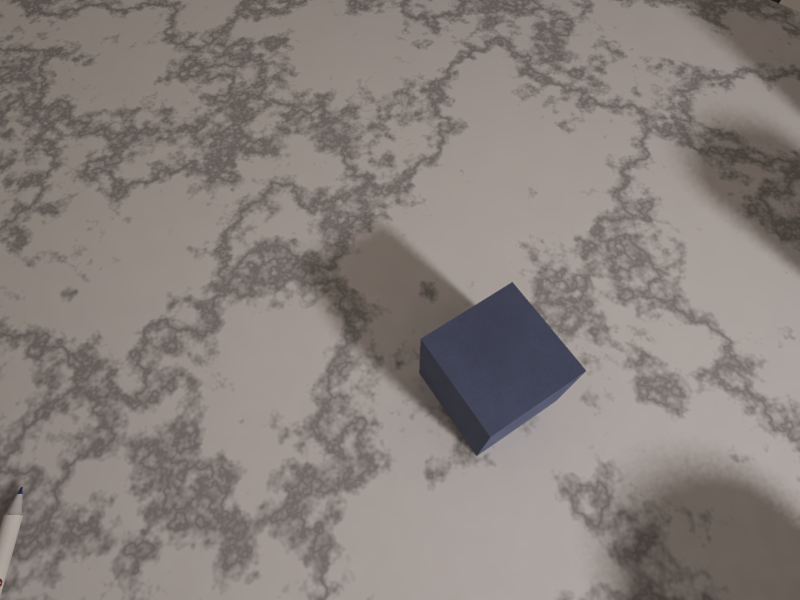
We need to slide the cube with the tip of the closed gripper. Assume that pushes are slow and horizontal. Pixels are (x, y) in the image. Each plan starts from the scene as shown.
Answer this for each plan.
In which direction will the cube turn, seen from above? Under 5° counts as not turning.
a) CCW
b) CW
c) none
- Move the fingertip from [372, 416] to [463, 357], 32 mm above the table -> b
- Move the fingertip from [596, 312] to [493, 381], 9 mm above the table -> c
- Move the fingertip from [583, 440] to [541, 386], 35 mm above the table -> a
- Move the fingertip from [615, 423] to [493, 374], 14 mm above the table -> a
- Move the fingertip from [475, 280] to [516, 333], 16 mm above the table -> b
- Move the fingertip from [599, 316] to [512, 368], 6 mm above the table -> c
